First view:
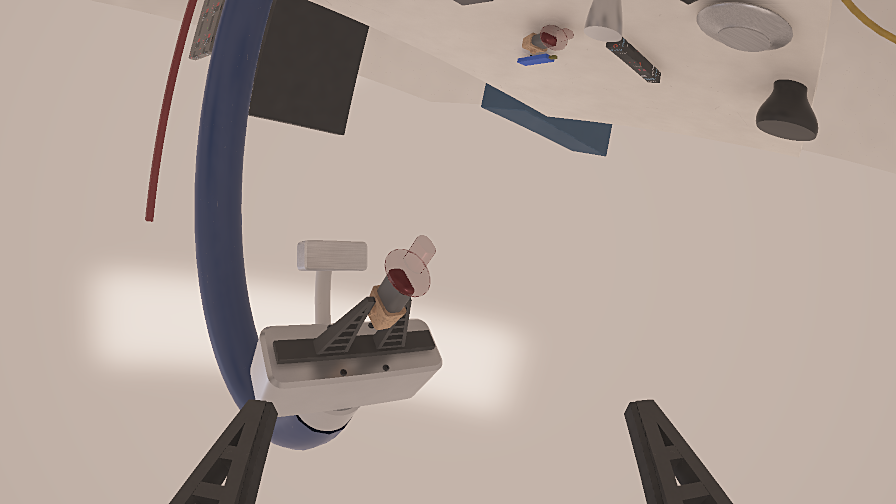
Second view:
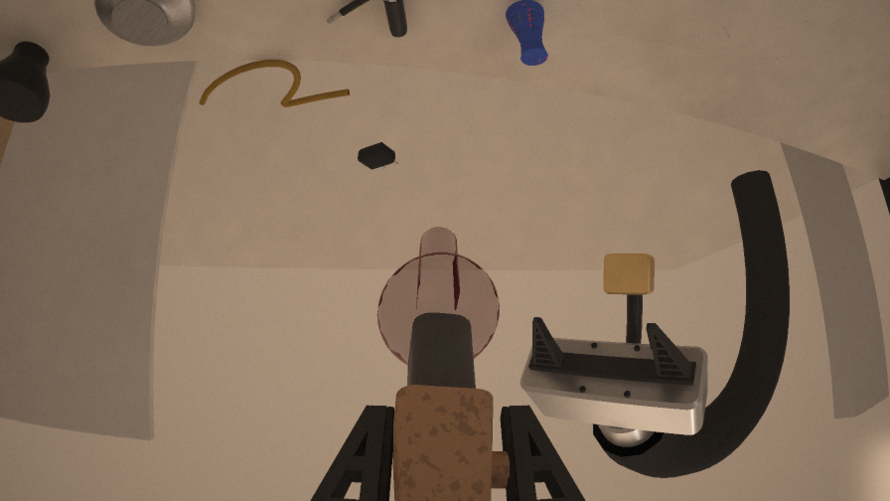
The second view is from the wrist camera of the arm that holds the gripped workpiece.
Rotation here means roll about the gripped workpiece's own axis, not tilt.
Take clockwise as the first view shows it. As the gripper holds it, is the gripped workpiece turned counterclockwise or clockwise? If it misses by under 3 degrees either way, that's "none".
counterclockwise
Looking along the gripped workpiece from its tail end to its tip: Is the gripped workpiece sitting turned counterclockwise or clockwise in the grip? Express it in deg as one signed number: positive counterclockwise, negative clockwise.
-8
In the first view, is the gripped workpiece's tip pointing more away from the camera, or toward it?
toward
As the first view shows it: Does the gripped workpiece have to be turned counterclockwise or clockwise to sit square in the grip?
clockwise
